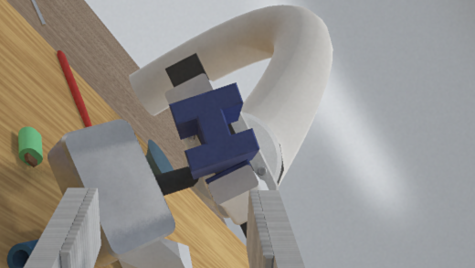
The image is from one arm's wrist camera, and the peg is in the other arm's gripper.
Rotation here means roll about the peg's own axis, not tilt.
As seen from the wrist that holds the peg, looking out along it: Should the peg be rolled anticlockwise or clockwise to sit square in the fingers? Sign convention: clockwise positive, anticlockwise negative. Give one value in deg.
7
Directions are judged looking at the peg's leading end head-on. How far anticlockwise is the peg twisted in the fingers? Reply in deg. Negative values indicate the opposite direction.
-7
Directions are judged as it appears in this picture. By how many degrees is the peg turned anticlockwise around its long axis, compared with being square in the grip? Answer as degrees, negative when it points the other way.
-7
